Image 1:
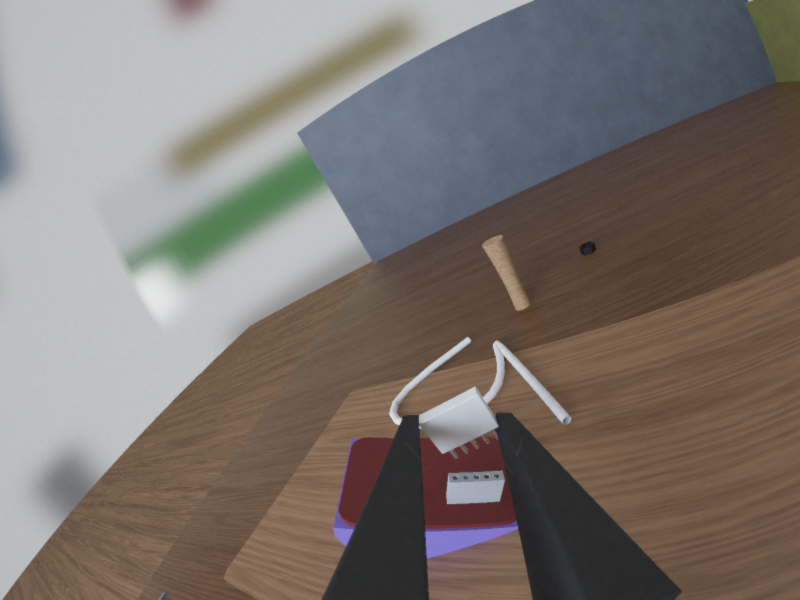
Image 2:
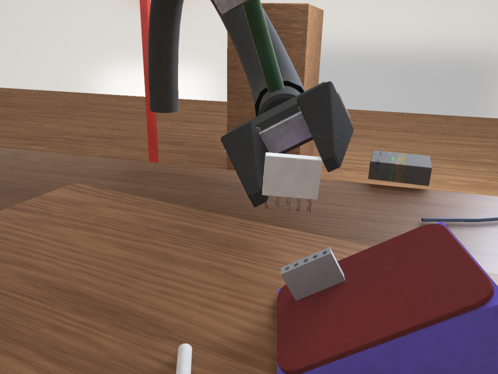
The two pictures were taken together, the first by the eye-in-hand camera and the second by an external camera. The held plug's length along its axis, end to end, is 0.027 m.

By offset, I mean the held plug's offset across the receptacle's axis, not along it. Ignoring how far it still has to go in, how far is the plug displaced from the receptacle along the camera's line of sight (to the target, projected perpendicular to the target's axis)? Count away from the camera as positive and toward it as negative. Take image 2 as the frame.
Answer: +5.4 mm
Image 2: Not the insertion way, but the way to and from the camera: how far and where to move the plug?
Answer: 5.4 mm closer to the camera
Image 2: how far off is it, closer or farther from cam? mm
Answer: farther, 5.4 mm
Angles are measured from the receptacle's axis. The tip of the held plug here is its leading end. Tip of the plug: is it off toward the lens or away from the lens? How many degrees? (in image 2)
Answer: Away from the lens, 6°
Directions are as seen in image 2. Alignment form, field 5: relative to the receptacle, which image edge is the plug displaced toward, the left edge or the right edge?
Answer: Right edge
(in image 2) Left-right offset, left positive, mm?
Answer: -4.2 mm
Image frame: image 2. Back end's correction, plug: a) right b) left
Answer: b
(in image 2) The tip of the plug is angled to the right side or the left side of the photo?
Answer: It is angled to the left side.
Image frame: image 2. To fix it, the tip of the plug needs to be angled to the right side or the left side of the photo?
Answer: It needs to be angled to the right side.
